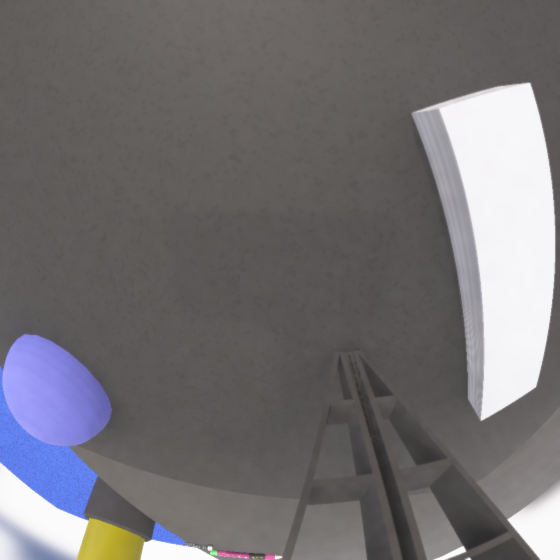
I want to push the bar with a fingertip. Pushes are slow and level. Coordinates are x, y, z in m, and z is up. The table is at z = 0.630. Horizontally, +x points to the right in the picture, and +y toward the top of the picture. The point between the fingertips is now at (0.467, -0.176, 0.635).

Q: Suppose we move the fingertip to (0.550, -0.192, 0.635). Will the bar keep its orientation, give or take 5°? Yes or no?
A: No

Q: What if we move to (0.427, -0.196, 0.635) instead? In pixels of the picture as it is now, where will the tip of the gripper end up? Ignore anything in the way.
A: (232, 397)
